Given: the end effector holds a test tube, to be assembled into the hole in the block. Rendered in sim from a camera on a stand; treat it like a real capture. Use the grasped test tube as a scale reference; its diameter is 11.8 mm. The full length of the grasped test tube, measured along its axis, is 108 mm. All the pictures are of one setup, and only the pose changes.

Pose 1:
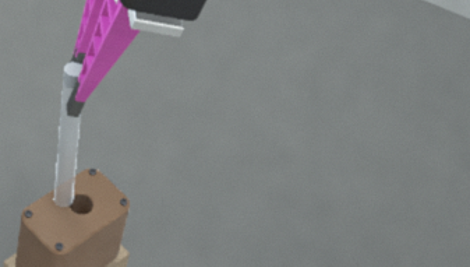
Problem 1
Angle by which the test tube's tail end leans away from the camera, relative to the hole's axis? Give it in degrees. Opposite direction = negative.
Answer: 4
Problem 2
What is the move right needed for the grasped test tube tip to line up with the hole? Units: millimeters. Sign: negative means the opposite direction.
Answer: 11.3
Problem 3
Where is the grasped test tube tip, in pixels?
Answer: (63, 200)

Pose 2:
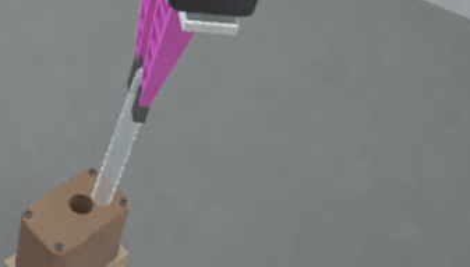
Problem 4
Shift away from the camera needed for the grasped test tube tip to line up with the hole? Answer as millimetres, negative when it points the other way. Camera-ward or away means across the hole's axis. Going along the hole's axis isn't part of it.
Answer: 8.8
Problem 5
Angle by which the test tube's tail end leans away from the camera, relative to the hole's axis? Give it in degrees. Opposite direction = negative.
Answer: 2
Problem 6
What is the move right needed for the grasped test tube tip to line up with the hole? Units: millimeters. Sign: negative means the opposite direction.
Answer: -11.5
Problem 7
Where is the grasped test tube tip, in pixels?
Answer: (101, 198)

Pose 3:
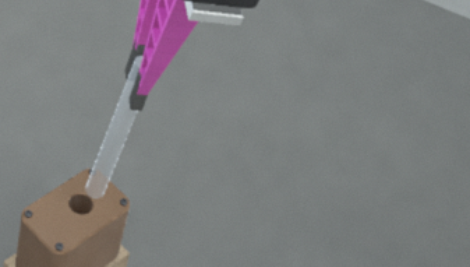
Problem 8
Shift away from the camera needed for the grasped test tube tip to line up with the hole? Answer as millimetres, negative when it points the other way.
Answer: 1.5
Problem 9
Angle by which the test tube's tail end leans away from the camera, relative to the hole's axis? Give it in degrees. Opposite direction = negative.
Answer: 5
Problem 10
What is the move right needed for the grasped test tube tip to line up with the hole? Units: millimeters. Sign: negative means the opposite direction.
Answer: -6.6
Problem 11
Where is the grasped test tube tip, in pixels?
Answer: (94, 191)

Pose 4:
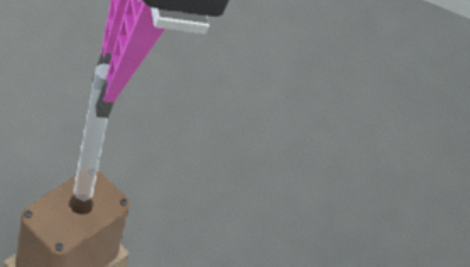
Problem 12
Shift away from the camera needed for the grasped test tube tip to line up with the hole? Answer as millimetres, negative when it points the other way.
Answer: 0.0
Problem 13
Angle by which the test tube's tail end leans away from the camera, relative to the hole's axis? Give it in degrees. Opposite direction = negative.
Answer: 0
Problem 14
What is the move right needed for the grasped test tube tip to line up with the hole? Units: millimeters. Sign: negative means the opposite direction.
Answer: 0.0
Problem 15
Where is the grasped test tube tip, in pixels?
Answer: (83, 193)
